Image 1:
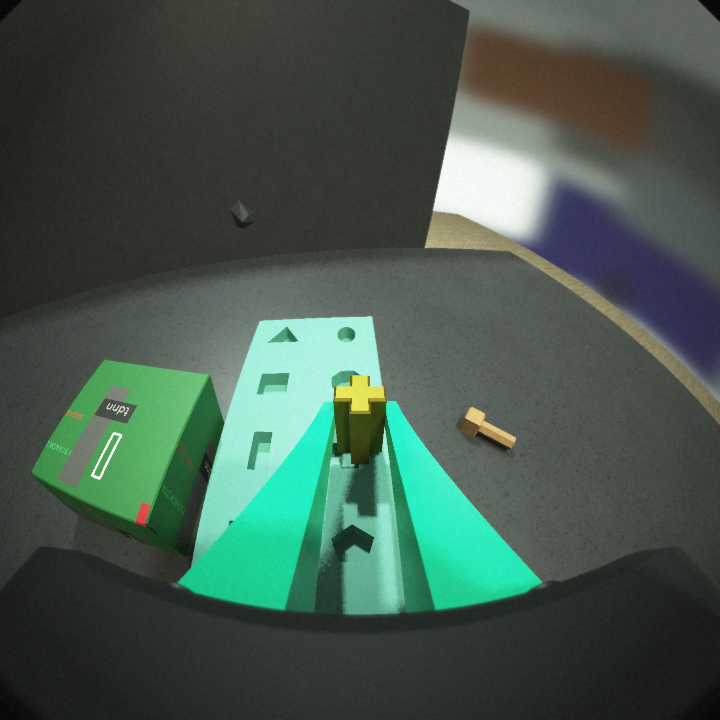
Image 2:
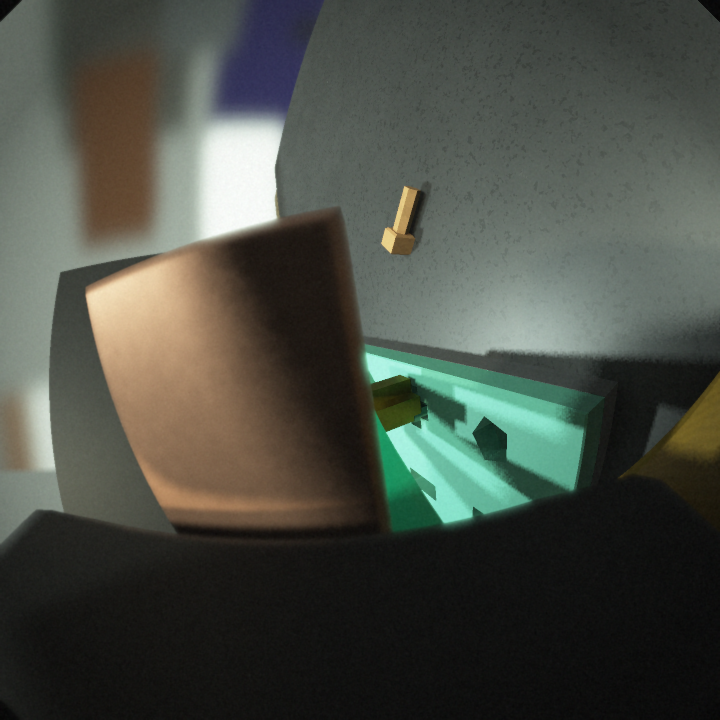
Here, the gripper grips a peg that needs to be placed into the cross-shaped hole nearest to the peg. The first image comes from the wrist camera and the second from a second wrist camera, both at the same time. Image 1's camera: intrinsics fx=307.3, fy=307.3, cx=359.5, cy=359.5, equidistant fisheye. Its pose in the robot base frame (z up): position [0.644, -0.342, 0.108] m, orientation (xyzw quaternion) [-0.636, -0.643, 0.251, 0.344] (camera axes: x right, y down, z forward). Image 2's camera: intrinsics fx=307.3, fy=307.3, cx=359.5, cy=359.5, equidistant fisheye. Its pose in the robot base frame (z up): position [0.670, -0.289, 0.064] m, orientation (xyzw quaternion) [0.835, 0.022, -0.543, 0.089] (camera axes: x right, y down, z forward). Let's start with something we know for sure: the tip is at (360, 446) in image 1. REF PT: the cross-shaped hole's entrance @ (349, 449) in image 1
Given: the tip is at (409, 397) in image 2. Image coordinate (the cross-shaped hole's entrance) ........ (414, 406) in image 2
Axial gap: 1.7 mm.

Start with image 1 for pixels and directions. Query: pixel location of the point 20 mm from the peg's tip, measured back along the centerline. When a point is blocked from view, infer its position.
(360, 416)
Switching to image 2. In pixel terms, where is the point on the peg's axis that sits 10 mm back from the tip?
(386, 405)
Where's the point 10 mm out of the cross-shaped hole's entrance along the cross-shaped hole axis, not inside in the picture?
(392, 414)
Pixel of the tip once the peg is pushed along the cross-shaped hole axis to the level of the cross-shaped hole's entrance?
(412, 395)
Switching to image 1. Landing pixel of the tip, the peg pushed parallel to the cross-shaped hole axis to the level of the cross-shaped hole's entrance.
(360, 449)
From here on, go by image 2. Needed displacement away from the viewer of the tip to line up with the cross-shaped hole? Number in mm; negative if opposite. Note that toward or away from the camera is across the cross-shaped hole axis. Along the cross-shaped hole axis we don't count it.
2
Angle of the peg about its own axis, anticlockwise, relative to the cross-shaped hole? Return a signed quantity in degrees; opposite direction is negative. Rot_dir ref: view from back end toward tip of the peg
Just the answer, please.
-3
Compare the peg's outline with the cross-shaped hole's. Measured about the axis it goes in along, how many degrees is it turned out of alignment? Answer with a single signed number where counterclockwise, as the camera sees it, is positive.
-3 degrees
